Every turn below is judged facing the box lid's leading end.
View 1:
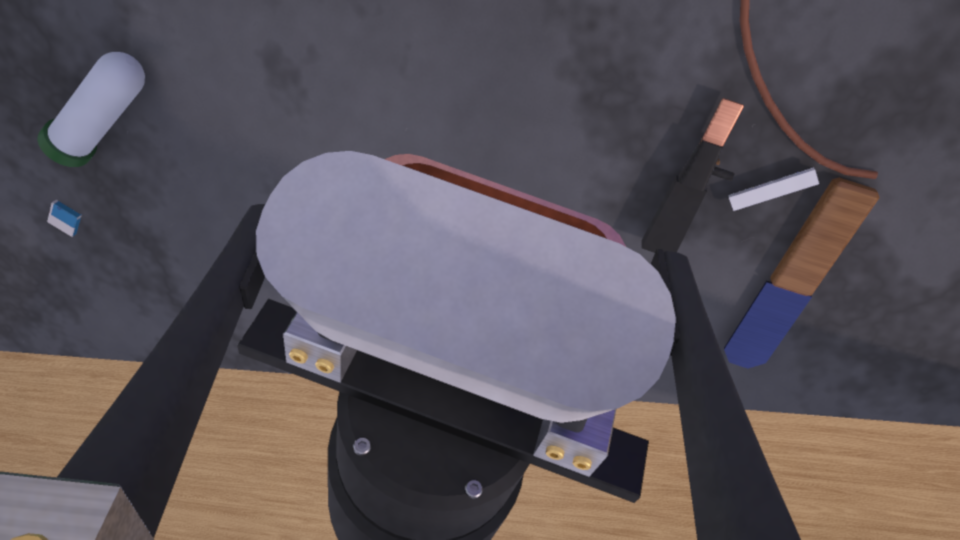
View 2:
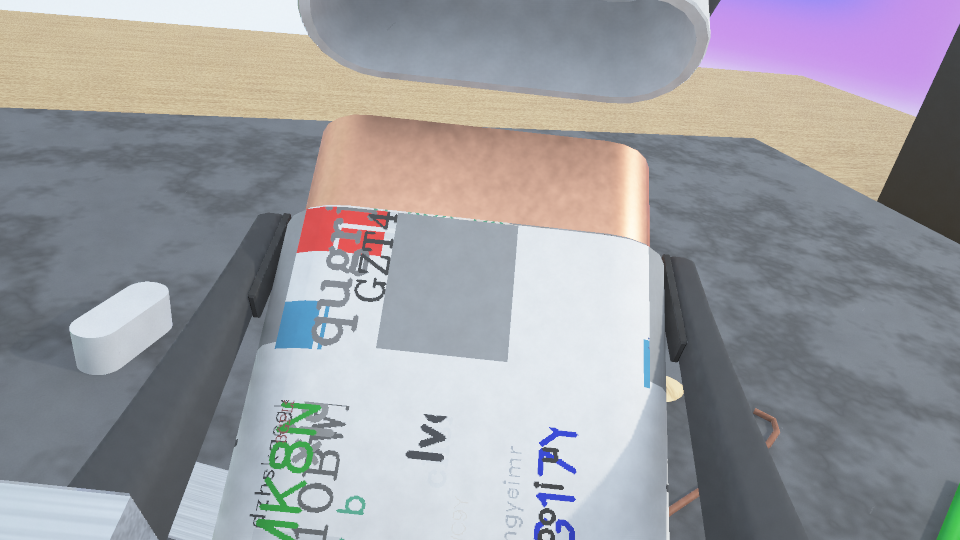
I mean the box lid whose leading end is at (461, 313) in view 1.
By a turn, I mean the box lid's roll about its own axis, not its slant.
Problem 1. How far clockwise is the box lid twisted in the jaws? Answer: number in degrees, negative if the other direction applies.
-14
